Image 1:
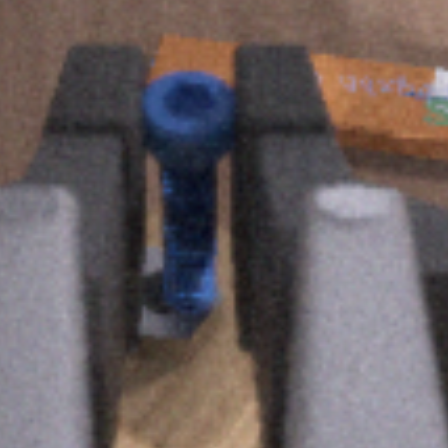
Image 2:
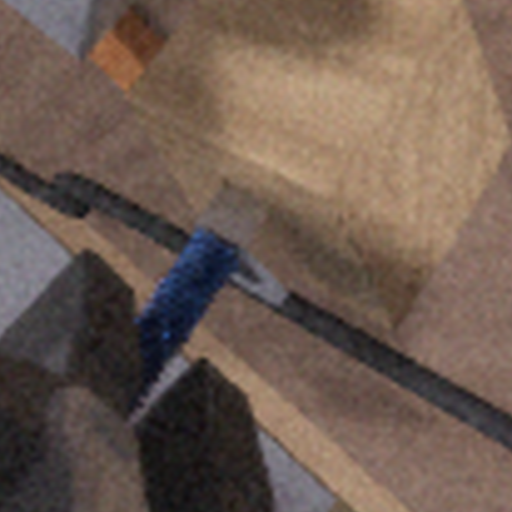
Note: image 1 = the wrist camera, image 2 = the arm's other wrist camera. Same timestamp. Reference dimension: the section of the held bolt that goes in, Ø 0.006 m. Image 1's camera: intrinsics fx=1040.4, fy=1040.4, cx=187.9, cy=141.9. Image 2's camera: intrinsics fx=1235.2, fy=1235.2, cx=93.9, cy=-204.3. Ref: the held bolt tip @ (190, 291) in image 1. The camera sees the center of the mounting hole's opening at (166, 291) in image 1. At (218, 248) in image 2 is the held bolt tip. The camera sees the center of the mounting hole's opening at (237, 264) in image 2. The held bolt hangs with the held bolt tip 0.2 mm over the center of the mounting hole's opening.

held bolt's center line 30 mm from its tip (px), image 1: (188, 110)
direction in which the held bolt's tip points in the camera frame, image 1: [0.01, 0.67, 0.74]
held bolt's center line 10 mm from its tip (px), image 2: (163, 327)
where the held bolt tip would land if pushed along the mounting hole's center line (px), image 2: (219, 247)
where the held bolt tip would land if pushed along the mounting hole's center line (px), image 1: (190, 292)

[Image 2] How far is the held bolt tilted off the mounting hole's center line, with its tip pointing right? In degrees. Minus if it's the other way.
0.3

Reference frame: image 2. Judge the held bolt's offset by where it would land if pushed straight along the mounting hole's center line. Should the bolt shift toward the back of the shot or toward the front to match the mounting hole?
Toward the back

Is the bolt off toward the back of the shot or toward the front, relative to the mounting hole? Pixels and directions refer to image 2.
Toward the front

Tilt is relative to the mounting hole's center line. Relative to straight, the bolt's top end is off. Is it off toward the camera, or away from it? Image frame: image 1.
away
